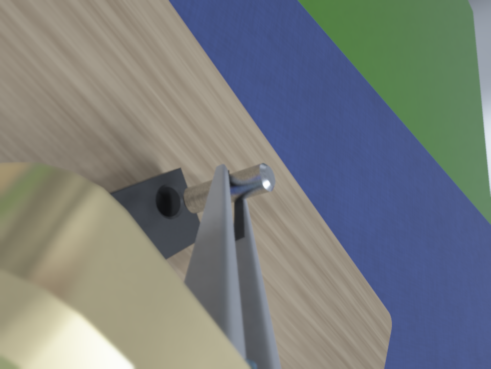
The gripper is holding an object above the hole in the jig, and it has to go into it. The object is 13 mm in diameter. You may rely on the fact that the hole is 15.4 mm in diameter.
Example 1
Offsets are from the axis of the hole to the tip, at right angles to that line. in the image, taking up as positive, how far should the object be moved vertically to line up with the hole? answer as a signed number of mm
+1.9 mm

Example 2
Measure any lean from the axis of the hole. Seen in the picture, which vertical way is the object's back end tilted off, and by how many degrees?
Up, 5°

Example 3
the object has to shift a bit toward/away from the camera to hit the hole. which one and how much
toward, 1.1 mm

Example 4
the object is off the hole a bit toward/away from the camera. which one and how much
away, 1.1 mm

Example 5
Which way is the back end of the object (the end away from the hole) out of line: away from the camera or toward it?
Away from the camera

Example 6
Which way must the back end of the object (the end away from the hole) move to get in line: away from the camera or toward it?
Toward it
